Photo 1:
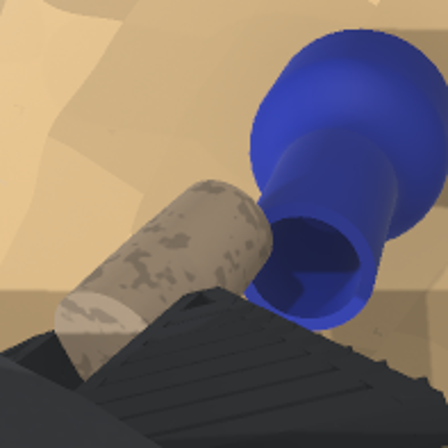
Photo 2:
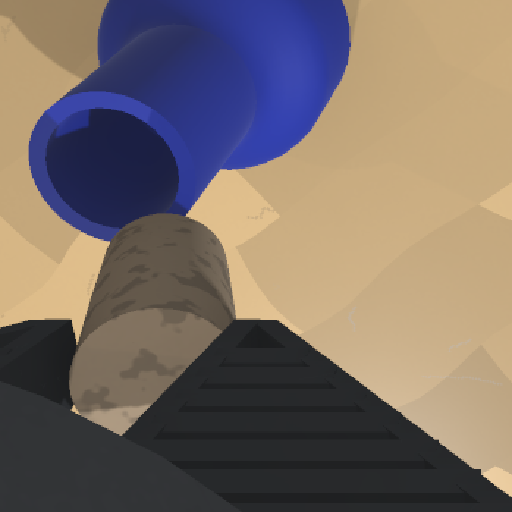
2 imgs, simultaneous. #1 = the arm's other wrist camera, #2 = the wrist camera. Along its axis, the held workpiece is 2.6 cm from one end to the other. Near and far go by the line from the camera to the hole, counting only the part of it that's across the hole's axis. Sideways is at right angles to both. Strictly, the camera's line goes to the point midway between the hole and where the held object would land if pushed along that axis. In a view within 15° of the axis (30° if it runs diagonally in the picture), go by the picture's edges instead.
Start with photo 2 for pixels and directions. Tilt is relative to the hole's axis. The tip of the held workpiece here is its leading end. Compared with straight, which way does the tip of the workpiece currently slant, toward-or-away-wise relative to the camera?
Away from the camera

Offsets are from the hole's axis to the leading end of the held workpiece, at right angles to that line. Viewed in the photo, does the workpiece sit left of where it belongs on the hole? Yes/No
No

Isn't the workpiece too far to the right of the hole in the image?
Yes

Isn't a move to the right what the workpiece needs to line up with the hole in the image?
No

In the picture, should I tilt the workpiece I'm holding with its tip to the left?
No

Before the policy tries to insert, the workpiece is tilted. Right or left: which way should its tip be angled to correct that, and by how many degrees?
Right, 11 degrees

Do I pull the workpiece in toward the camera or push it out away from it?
Pull it in toward the camera, 3.5 mm.

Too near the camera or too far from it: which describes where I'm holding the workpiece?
Too far from it.

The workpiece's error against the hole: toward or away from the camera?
Away
